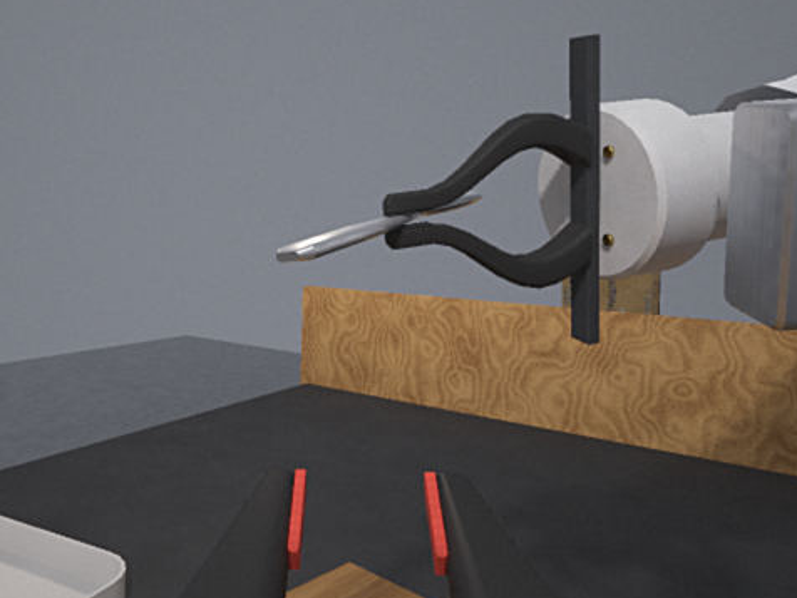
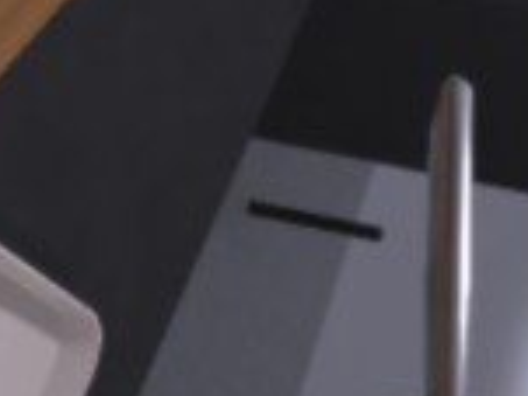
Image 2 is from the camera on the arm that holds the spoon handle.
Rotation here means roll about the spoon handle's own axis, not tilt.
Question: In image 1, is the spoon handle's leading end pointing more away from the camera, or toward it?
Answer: Toward
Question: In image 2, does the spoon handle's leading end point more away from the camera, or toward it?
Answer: Away
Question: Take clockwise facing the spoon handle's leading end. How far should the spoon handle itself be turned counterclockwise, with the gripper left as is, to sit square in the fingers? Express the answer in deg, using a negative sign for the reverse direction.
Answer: -10
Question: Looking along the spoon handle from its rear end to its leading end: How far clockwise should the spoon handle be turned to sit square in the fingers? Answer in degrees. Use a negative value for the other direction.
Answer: -10
